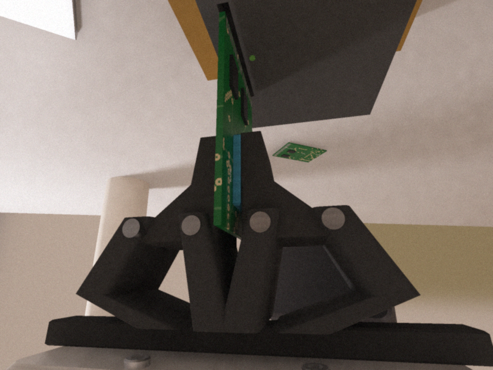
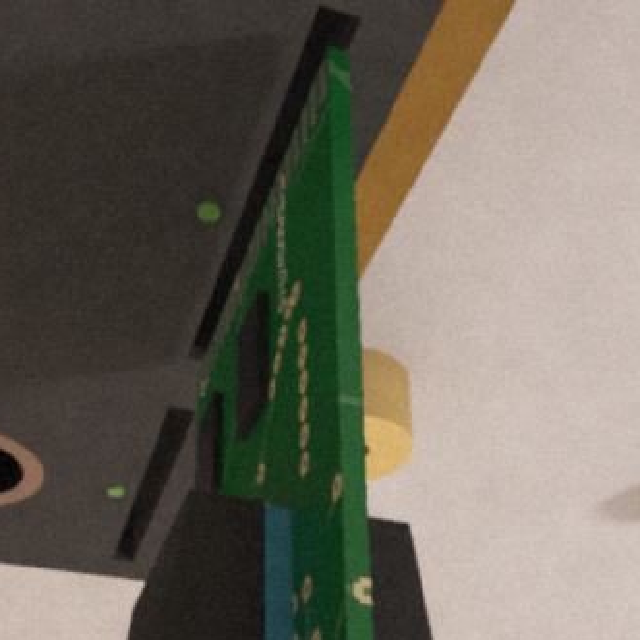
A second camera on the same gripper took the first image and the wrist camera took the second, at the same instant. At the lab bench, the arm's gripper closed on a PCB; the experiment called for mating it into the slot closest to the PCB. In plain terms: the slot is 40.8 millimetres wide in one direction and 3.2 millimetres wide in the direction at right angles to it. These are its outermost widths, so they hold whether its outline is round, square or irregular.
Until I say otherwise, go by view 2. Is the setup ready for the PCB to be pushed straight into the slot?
Yes. It's lined up and straight, so slide it straight in.
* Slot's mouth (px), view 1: (239, 59)
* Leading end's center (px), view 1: (238, 64)
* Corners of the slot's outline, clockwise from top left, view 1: (216, 4), (228, 1), (254, 96), (246, 97)
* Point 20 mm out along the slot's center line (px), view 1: (239, 111)
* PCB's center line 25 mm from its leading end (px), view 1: (238, 130)
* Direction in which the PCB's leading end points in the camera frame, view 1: [-0.01, -0.95, 0.32]
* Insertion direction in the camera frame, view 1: [-0.01, -0.95, 0.32]
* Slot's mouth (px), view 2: (257, 221)
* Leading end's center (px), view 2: (258, 242)
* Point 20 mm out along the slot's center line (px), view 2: (257, 413)
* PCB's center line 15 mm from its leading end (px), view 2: (259, 386)
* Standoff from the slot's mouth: 2 mm
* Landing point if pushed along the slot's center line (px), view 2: (258, 223)
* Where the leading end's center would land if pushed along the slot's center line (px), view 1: (238, 59)
